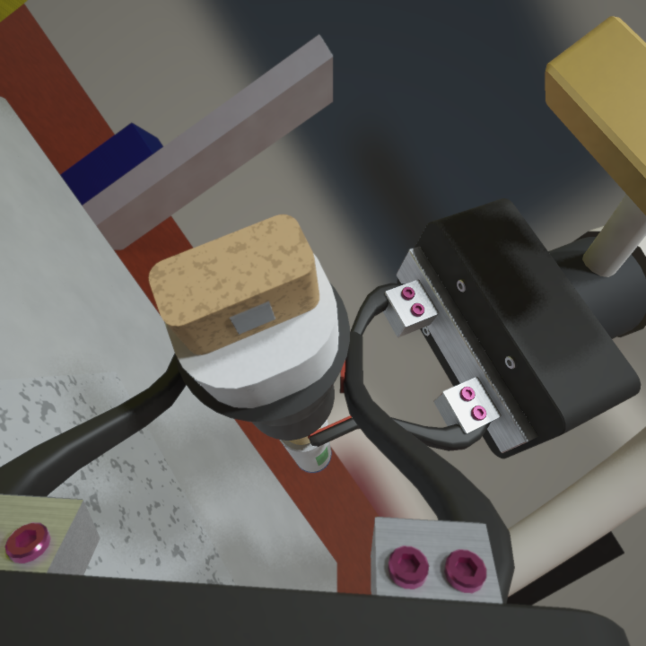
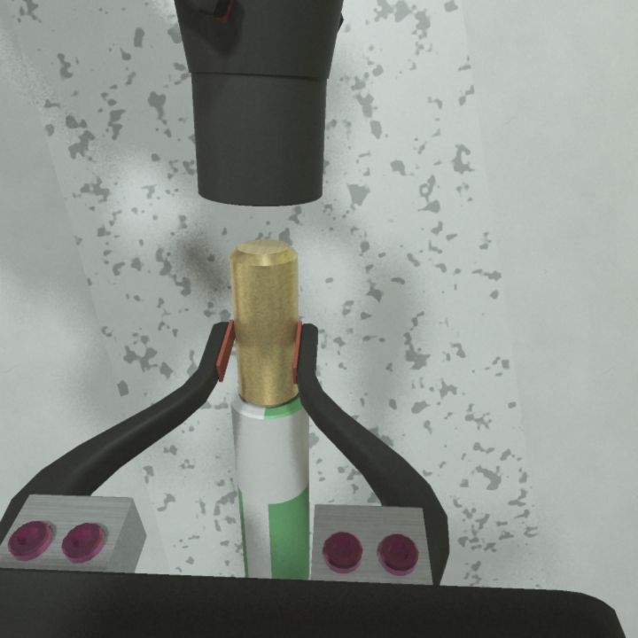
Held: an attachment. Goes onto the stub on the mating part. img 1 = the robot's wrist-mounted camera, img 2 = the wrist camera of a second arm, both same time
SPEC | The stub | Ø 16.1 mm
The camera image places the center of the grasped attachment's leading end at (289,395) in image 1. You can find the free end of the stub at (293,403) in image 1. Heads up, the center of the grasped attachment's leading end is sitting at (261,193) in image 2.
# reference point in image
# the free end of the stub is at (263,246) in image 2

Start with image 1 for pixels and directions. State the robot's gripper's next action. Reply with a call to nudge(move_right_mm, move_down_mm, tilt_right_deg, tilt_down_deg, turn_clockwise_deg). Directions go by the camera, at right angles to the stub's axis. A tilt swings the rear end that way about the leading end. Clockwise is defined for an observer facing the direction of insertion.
nudge(0.0, 0.0, 1, 1, 0)
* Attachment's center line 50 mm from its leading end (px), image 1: (262,336)
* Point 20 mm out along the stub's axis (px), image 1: (287,388)
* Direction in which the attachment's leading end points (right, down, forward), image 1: [0.05, 0.38, 0.92]
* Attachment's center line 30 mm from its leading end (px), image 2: (259,40)
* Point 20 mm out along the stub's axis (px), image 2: (259,157)
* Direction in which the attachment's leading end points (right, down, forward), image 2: [-0.04, 0.91, 0.41]
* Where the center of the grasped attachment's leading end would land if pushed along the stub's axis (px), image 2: (263,246)
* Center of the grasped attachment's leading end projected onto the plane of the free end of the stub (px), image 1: (293,403)

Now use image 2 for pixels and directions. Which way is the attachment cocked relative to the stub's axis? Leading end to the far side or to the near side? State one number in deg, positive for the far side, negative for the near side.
0

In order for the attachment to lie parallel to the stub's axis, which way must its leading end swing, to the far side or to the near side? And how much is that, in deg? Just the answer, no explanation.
0°
